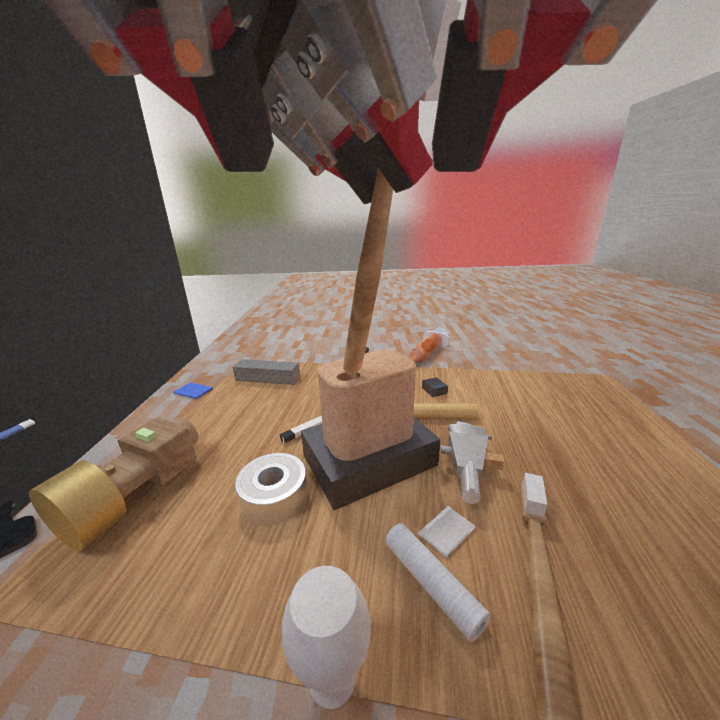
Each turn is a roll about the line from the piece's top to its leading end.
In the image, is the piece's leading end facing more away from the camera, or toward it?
Away
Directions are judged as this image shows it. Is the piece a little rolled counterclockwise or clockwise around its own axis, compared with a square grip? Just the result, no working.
Counterclockwise
